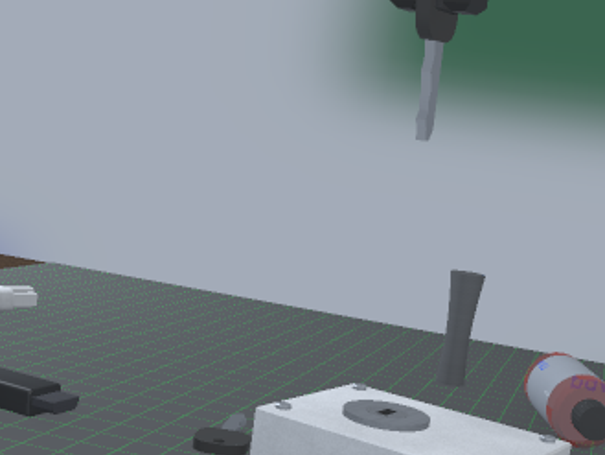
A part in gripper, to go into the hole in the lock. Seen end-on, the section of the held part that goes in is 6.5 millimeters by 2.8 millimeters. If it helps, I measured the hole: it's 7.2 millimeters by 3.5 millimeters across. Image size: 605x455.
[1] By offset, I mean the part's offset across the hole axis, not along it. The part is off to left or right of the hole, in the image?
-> Left
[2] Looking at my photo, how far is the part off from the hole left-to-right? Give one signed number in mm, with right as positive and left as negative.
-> -1.9 mm
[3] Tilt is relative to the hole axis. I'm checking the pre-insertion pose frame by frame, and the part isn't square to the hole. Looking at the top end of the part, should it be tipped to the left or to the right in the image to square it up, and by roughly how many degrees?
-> To the right, about 2°
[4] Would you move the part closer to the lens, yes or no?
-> No
